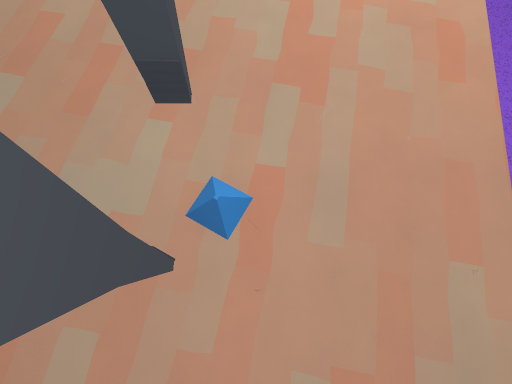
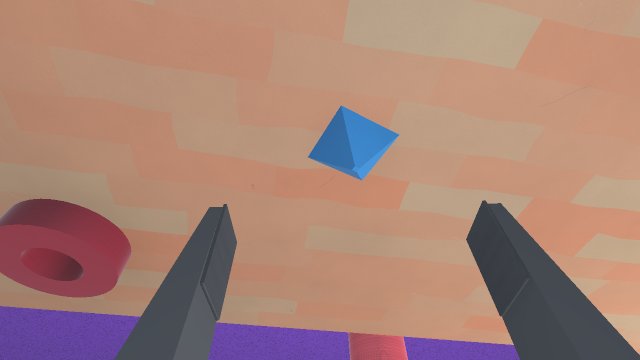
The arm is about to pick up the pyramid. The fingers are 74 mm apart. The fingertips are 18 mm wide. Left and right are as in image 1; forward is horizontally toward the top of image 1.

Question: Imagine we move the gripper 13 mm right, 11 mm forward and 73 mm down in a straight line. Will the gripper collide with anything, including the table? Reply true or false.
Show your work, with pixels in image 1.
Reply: Path of the gripper's tip: (164, 172) to (215, 203)
Height above the table: 65 mm to -8 mm
After 67 mm, a finger hits the table at (203, 151).
Answer: true
